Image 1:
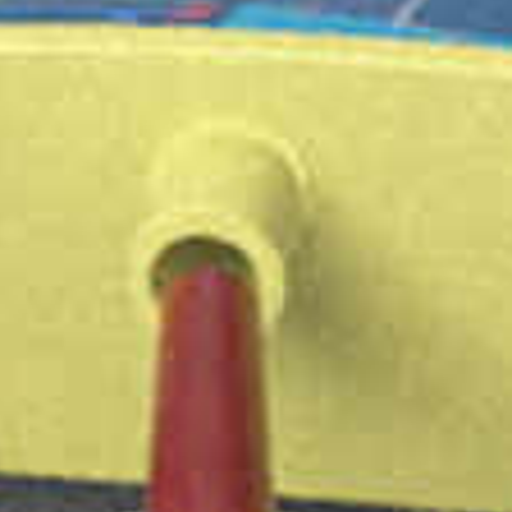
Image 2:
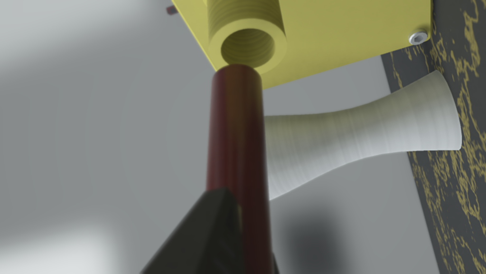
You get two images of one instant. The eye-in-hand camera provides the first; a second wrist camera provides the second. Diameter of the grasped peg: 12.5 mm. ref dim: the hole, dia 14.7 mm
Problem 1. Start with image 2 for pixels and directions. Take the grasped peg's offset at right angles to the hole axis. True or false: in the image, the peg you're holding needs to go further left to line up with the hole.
False
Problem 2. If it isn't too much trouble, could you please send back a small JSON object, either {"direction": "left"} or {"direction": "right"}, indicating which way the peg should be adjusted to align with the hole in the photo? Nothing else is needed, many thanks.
{"direction": "right"}
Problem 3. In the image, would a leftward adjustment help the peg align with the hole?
No
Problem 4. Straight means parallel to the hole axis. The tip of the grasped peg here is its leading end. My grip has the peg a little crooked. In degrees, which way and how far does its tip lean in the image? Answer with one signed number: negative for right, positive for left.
-3.3°
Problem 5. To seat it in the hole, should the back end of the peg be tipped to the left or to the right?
right
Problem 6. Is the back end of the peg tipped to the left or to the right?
left
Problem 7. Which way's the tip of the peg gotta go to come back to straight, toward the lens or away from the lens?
Toward
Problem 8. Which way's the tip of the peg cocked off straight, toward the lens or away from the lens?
Away
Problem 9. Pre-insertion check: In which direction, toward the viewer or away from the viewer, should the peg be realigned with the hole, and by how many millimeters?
Away from the viewer, 1.6 mm
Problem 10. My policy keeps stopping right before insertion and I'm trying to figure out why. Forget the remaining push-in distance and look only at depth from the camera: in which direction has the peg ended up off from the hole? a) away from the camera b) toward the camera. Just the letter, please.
b
